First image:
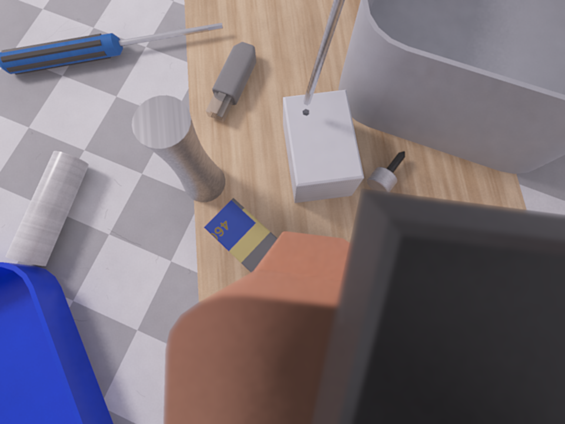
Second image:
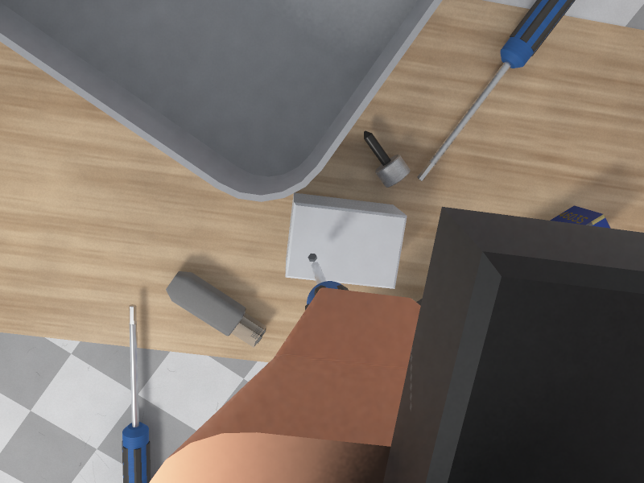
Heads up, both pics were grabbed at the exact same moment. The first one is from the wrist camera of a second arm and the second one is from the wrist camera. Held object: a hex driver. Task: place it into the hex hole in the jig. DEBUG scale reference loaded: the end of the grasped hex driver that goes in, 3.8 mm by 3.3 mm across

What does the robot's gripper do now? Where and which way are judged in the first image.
Tilt the hex driver's back end 6° left, pivoting on its tip. Move the hex driver 0.9 mm farther from the camera. Then guide it straight in.
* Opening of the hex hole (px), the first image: (306, 112)
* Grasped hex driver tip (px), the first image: (306, 102)
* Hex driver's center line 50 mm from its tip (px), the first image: (330, 28)
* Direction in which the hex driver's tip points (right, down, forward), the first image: [-0.11, 0.25, 0.96]
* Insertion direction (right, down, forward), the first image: [0.00, 0.24, 0.97]
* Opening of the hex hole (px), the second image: (312, 257)
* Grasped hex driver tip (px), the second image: (315, 265)
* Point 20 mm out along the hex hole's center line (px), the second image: (314, 269)
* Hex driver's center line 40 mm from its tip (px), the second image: (321, 282)
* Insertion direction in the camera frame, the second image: [-0.06, -0.23, 0.97]
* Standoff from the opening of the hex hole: 11.3 mm
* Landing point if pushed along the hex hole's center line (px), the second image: (314, 259)
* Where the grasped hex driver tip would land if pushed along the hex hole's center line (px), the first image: (305, 113)
